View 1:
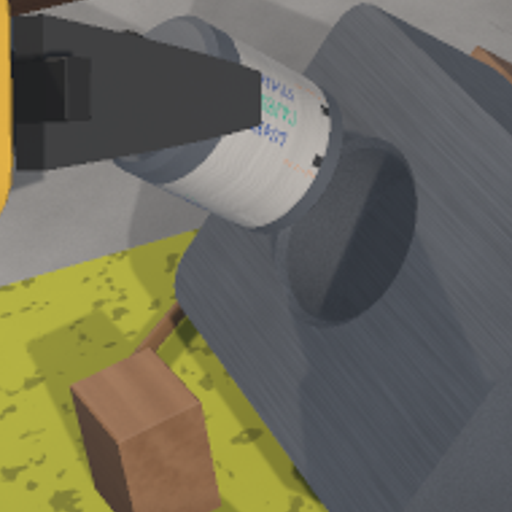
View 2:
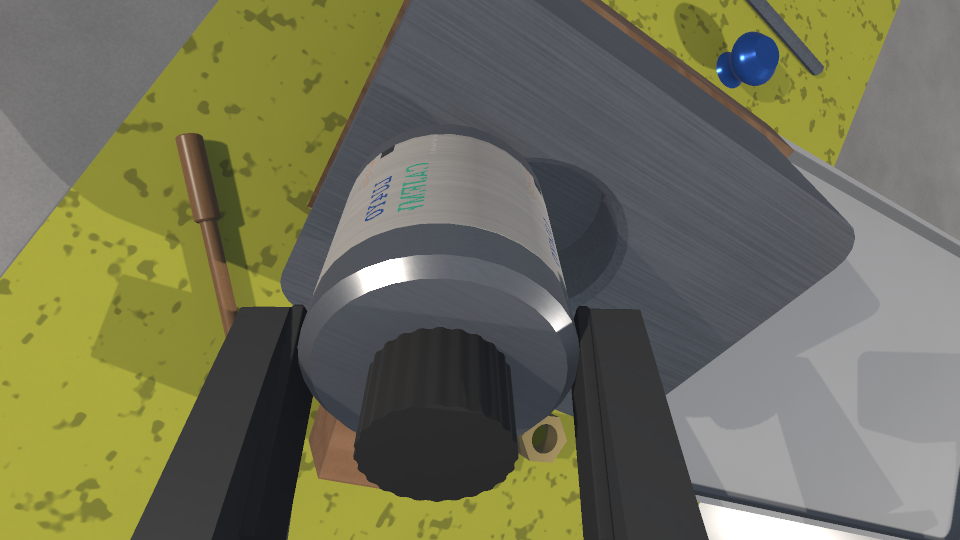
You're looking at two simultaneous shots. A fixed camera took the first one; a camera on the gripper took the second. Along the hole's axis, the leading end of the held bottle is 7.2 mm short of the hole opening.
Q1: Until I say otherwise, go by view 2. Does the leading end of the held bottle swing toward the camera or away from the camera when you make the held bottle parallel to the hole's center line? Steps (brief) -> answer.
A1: Leading end at (448, 211)
50 mm back along its center line: (438, 413)
If it were straight, that would be at (430, 424)
The difference has a component of 10.8 px toward the camera
At about 4.66 px/mm, that's 10.8 / 4.66 = 2.3 mm
Its rear end leans asin(2.3 / 50) = 3° that way, so its leading end points away from the camera
So: Toward

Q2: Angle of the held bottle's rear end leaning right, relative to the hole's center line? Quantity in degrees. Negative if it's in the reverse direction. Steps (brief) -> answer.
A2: Leading end at (448, 211)
50 mm back along its center line: (438, 413)
If it were straight, that would be at (430, 424)
The difference has a component of 10.0 px right
At about 7.8 px/mm, that's 10.0 / 7.8 = 1.3 mm
Its rear end leans asin(1.3 / 50) = 1° that way, so its leading end points left
So: 1

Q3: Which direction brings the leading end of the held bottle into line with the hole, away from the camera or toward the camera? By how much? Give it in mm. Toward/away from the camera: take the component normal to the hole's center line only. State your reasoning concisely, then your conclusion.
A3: View 2: leading end at (448, 211), hole at (526, 249)
View 1: leading end at (289, 161), hole at (343, 231)
Let g be the gap along the axis, d the offset away from view 2's camera, and s the offset to the right in view 2
s ≈ -16.6 mm
In view 2 it looks -9.3 mm out along the axis: 0.61 g + 0.79 d + 0.09 s = -9.3
In view 1 it looks 18.5 mm out along the axis: 0.76 g - 0.17 d - 0.63 s = 18.5
Solving: g = 7.1 mm, d = -15.4 mm
So: 15.4 mm away
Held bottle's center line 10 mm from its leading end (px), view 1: (260, 145)
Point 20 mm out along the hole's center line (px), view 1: (282, 205)
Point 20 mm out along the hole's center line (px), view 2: (532, 308)
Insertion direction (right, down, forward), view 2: [-0.01, -0.64, 0.77]
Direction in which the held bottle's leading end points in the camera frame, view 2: [-0.03, -0.60, 0.80]
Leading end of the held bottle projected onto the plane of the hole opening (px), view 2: (449, 193)
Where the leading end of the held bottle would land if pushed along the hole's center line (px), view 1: (310, 170)
